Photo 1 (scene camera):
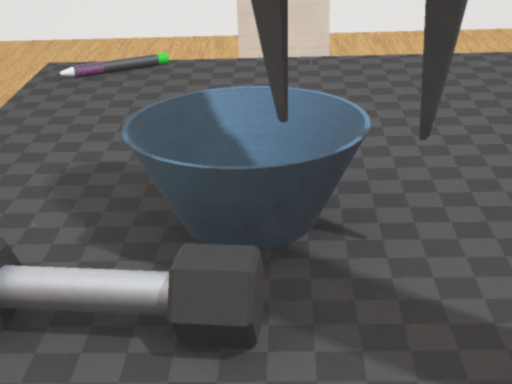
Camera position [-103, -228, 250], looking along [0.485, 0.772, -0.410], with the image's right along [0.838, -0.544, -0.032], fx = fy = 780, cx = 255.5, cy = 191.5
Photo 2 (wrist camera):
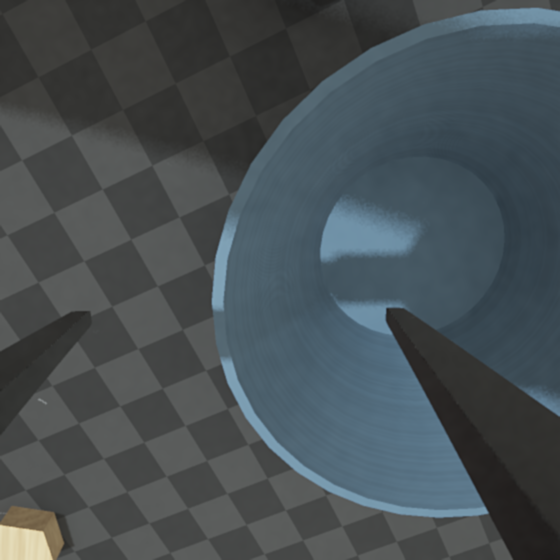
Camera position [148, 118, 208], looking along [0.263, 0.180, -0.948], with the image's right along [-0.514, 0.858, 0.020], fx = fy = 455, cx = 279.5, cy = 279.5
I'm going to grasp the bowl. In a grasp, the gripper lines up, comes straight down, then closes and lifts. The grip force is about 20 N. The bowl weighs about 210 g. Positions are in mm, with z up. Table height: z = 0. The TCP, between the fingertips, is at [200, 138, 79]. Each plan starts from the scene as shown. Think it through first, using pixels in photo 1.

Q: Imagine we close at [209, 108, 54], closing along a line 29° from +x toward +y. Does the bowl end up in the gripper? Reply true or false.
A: Open fingertips: [365, 203] and [413, 152]
Their height above the table: 54 mm
Way in: clear.
Between the pads: nothing. They close 19 mm to the side of it.
Answer: false

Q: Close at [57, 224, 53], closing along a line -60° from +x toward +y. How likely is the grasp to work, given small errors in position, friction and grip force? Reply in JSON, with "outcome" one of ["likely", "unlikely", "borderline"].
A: Open fingertips: [40, 167] and [152, 188]
Their height above the table: 53 mm
Way in: a finger hits the bowl at [156, 156].
Answer: {"outcome": "unlikely"}
